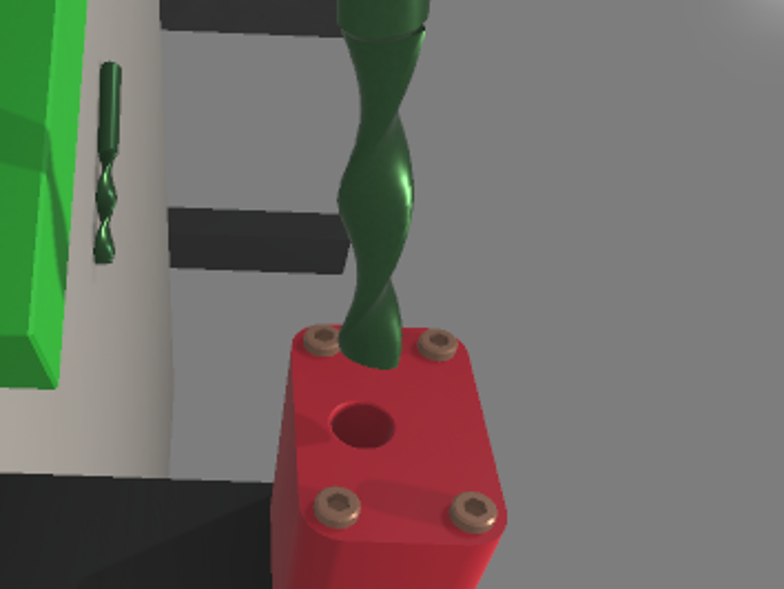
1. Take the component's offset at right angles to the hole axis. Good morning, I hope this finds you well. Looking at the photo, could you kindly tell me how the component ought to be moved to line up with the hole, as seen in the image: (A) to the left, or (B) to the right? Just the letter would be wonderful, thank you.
B
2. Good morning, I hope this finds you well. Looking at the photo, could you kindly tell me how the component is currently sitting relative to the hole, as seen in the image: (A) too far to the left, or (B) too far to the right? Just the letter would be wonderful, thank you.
A
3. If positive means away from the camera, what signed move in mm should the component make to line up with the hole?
-4.5 mm
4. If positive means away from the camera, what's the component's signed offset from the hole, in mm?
+4.5 mm
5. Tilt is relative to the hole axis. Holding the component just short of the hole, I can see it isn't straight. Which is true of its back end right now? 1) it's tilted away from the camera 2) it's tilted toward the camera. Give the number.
2
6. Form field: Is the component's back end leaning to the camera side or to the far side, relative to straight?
The back end leans 5° to the camera side.
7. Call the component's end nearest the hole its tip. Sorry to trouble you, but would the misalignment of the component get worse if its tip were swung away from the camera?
Yes
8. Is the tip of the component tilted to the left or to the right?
The tip is tilted to the right.
